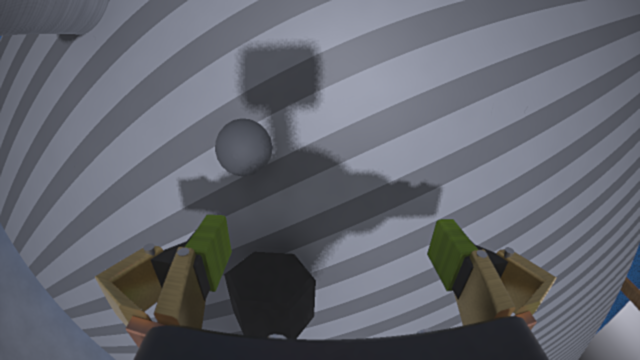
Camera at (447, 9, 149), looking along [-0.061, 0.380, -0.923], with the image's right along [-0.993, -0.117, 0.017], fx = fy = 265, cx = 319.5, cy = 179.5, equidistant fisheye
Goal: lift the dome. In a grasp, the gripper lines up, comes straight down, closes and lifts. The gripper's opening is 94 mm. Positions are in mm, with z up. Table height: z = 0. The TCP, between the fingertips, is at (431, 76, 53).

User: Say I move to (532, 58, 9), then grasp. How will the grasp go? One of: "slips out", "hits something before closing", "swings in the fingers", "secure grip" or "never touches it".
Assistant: hits something before closing

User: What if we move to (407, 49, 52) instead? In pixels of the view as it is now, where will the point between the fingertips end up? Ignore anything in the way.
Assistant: (398, 186)

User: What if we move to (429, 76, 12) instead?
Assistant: (333, 198)

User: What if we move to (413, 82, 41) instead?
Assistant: (366, 236)

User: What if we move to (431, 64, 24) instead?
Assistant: (333, 187)

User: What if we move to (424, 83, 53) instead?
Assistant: (346, 251)

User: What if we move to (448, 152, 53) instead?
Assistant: (287, 333)
